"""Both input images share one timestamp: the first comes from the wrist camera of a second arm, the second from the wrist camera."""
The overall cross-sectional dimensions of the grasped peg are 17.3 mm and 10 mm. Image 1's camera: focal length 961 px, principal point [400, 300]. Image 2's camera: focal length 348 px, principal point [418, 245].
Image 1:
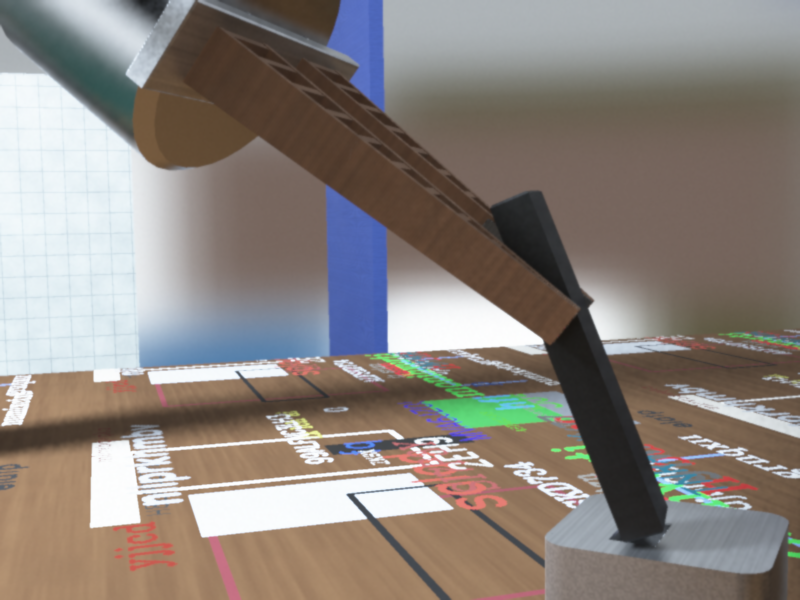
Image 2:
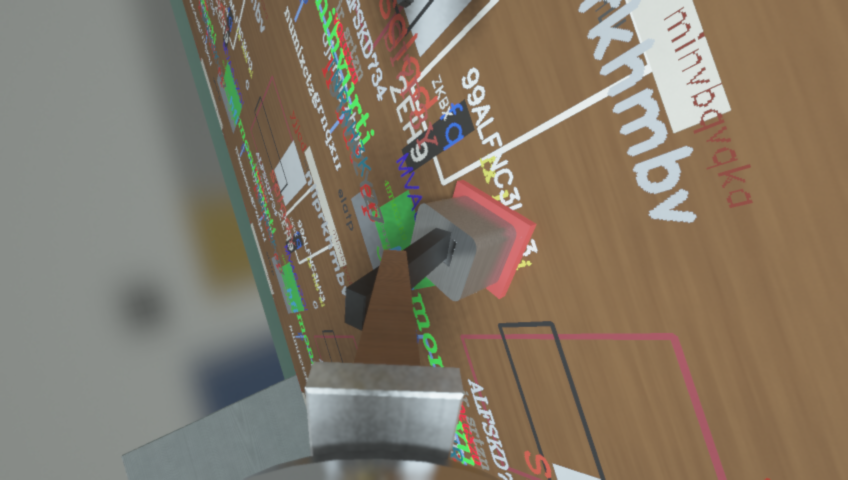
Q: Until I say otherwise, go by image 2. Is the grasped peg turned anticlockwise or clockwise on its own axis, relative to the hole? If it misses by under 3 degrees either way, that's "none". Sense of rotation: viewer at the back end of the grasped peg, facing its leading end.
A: anticlockwise
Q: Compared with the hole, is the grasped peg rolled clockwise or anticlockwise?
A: anticlockwise
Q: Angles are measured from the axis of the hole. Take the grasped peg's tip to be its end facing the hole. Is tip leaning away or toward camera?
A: away
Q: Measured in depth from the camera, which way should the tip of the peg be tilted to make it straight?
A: Toward the camera
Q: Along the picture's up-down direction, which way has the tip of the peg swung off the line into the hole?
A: Upward
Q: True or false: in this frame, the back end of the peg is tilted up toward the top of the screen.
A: False
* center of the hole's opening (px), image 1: [641, 531]
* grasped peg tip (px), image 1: [647, 526]
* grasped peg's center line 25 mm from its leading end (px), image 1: [608, 430]
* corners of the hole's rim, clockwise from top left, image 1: [629, 518], [670, 523], [654, 545], [610, 539]
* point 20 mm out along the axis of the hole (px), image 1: [641, 452]
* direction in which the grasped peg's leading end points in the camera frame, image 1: [0.37, 0.93, -0.01]
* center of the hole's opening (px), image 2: [446, 250]
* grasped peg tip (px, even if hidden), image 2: [442, 242]
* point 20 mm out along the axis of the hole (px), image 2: [422, 258]
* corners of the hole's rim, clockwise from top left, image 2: [444, 233], [456, 242], [448, 266], [437, 257]
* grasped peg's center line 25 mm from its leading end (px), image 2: [423, 257]
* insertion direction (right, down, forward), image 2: [0.76, -0.22, 0.61]
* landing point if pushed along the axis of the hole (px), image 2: [445, 241]
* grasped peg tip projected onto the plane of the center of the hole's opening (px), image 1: [646, 538]
